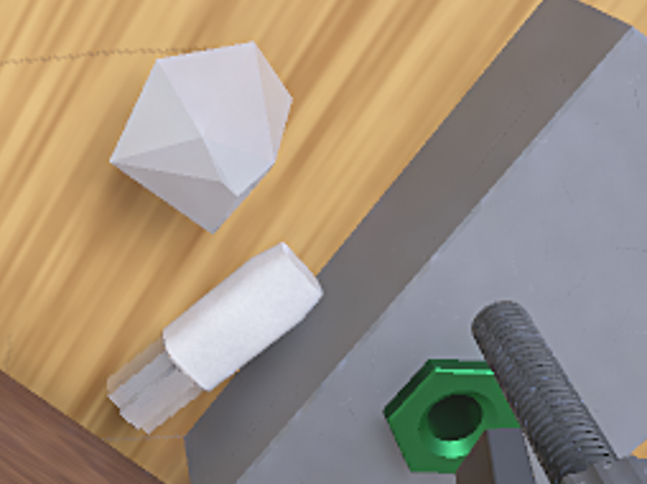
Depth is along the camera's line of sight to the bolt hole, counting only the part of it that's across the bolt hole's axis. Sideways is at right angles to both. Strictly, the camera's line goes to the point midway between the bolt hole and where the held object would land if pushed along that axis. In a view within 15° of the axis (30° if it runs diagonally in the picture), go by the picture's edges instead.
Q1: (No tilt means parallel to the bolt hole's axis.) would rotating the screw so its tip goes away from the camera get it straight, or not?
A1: yes
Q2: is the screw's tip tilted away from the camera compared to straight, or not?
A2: no
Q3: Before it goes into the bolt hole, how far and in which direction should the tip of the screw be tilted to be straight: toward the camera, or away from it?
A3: 5° away from the camera
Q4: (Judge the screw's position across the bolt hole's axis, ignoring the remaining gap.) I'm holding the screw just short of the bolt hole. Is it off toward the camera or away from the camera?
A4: It's off toward the camera.
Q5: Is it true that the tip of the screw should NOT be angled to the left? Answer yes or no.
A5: no
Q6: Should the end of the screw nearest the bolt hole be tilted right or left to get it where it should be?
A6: left
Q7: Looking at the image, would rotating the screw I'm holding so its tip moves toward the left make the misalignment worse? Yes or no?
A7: No
